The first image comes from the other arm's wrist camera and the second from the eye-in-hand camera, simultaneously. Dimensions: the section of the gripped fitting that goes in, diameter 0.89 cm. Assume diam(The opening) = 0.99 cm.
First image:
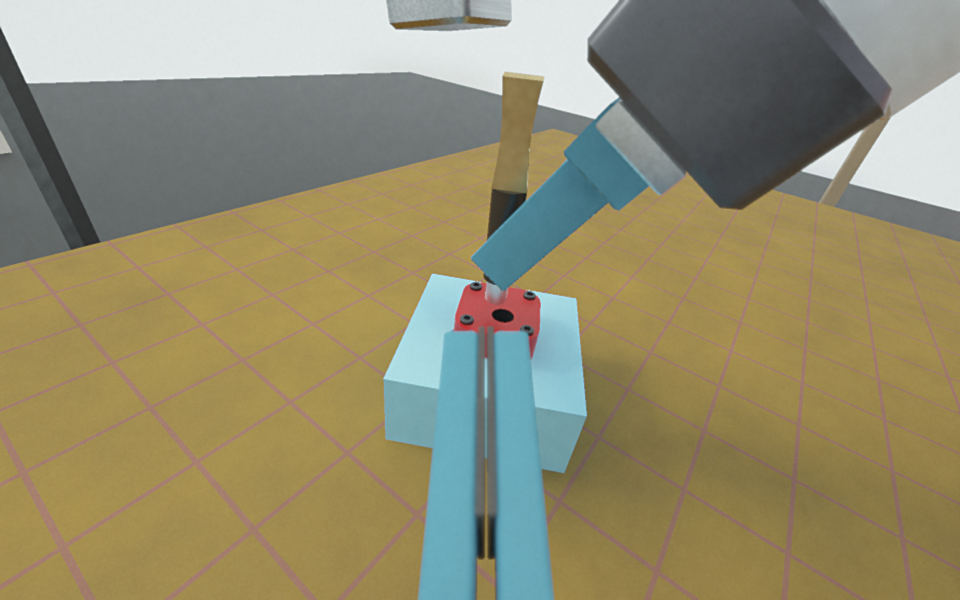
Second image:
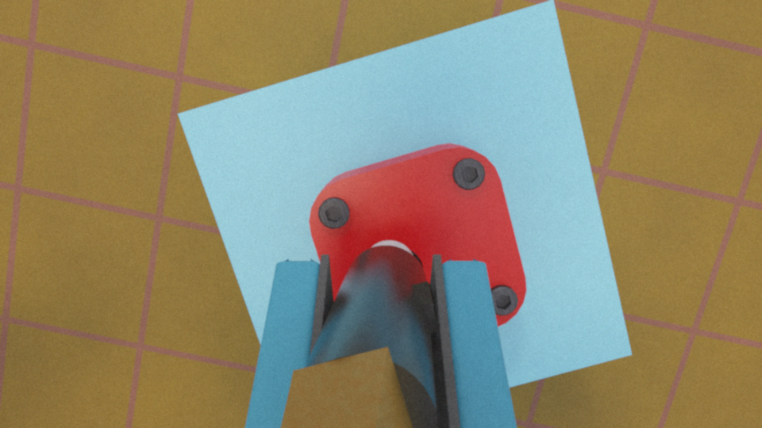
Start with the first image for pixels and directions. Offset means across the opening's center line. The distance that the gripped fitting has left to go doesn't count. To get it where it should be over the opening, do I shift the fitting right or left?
right

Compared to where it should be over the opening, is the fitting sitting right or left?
left

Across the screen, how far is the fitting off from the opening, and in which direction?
4 mm to the left

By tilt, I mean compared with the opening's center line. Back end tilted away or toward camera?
toward

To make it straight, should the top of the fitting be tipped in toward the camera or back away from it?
It should be tipped 3 degrees back away from the camera.

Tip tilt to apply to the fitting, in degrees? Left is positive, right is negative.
+2°
